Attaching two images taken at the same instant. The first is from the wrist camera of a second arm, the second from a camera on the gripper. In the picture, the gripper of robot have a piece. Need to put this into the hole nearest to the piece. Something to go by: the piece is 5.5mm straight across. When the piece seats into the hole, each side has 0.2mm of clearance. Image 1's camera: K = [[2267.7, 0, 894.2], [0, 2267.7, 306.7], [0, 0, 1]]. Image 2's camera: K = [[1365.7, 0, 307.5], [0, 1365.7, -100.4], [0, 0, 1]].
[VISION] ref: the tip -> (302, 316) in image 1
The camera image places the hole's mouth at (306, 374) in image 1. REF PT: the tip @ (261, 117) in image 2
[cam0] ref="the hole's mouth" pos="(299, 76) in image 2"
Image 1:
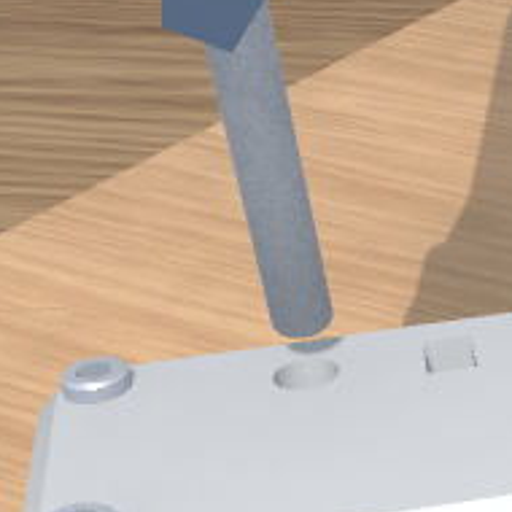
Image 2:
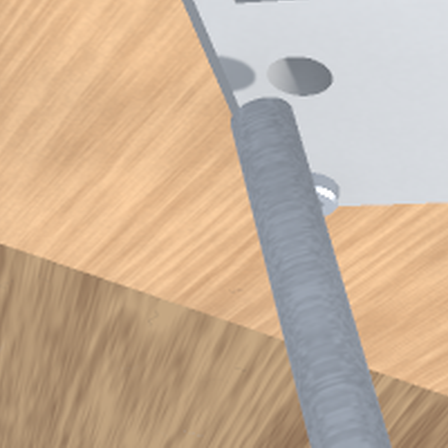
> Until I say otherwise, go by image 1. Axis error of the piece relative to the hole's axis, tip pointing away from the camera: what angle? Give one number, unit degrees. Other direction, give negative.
19
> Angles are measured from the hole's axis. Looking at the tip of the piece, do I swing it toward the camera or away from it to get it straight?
Toward
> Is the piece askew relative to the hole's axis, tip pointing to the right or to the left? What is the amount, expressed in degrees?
Right, 2°
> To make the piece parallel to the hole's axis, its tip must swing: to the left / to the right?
Left
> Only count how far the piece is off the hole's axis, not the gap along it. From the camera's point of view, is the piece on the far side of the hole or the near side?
The far side
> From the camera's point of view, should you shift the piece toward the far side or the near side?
The near side
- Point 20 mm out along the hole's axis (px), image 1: (272, 171)
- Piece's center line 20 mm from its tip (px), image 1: (265, 152)
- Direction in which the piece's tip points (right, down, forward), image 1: [-0.03, 0.69, 0.72]
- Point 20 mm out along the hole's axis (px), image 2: (276, 286)
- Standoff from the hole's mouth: 4.4 mm
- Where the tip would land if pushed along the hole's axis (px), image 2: (267, 76)
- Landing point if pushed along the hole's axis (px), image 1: (309, 358)
